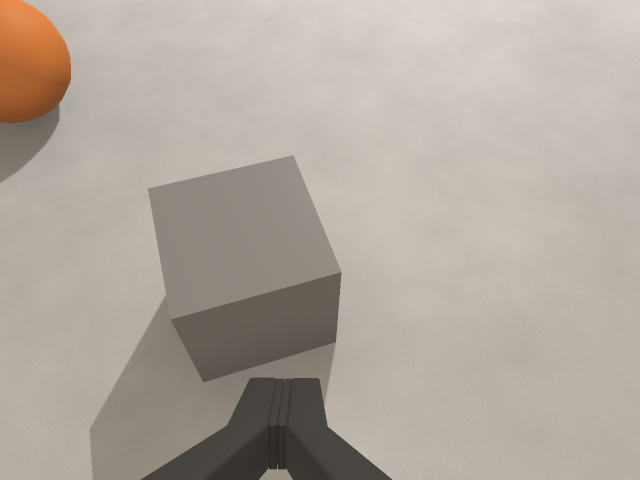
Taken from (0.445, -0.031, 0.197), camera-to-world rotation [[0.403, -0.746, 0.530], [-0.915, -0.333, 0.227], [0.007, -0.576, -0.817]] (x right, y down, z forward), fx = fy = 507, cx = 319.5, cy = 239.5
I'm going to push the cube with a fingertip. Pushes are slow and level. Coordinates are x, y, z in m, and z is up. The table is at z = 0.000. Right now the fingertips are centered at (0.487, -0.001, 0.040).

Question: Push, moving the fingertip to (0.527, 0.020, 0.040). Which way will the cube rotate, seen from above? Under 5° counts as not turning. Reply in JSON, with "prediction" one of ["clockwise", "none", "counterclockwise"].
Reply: {"prediction": "counterclockwise"}

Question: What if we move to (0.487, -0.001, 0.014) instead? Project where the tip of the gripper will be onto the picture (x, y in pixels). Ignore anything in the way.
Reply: (288, 421)

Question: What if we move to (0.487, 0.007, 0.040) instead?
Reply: (260, 386)
